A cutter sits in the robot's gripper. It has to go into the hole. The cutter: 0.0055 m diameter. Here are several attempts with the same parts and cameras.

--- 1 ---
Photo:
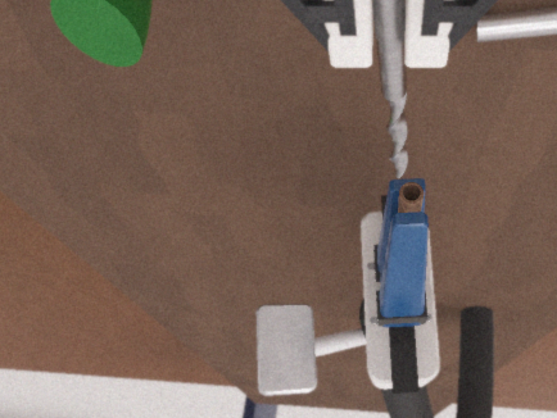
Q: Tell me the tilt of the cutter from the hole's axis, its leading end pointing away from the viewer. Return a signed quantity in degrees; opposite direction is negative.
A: 4
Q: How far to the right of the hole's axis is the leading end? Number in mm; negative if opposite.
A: -5
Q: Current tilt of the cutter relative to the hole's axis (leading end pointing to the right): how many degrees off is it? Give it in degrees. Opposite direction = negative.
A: 3

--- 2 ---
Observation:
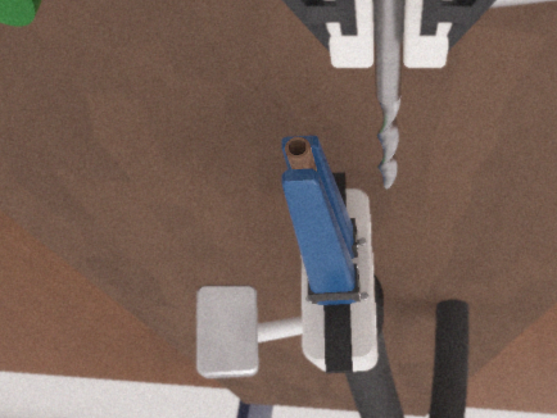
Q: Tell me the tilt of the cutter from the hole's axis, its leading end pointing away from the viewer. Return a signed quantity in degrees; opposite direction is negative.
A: 0
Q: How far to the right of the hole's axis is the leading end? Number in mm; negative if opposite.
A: 26
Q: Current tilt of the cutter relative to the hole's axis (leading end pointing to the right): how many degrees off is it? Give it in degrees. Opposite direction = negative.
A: 0

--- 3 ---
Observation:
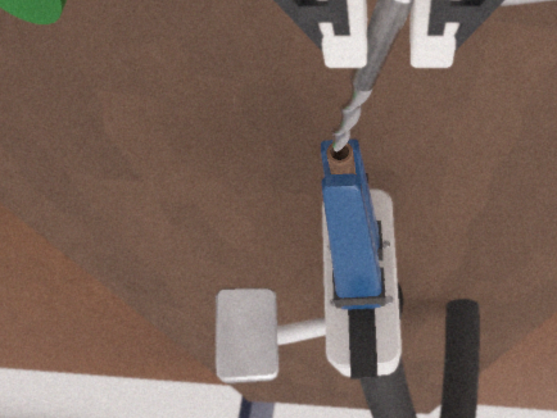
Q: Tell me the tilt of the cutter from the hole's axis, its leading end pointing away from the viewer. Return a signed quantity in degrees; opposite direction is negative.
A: 16
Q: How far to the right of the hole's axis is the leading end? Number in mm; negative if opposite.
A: 0
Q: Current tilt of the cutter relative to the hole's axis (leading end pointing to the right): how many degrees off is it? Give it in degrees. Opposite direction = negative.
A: -13

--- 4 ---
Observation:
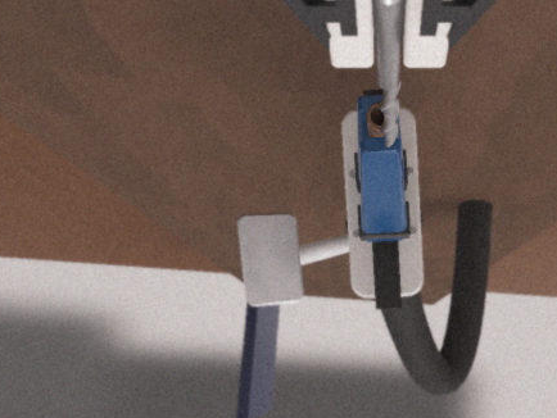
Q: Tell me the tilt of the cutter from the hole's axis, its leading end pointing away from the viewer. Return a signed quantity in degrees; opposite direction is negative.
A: 0
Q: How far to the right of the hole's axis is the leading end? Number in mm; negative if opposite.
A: 2
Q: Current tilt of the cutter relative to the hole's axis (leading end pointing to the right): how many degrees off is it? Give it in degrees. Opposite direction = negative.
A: 0

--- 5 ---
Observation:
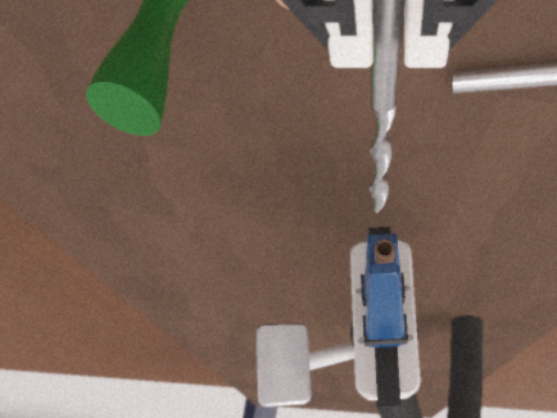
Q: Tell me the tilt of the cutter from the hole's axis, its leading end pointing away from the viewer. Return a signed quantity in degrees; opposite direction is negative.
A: -10
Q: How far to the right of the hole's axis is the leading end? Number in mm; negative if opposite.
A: -2
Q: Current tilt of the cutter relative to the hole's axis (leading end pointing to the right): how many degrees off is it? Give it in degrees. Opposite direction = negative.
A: -3

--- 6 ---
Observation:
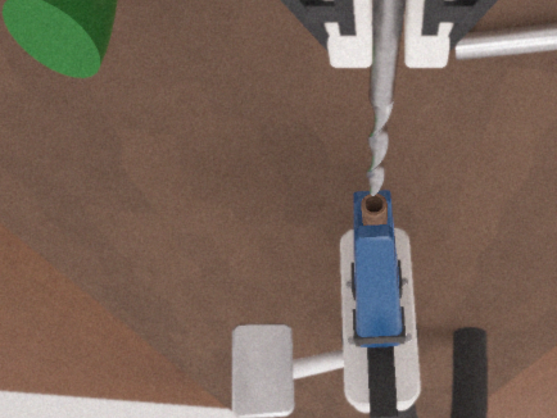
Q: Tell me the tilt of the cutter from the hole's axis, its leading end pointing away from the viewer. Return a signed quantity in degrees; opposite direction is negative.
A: 0
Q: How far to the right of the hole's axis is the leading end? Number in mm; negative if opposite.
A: 0
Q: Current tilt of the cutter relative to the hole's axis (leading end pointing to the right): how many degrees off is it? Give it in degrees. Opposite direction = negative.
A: -4

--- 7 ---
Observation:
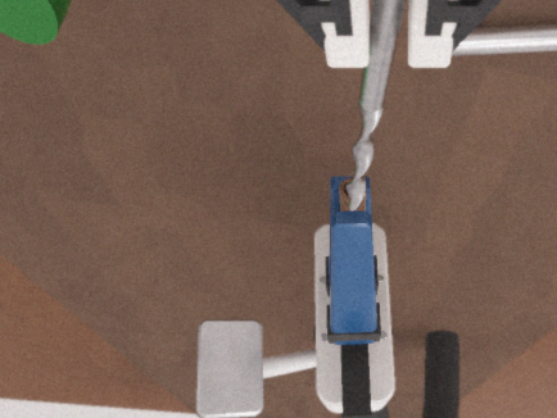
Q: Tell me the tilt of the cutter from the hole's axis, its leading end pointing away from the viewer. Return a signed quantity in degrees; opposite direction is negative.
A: -6
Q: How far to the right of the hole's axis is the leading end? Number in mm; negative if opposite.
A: 0
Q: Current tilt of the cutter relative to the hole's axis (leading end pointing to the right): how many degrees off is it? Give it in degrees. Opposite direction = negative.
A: -7
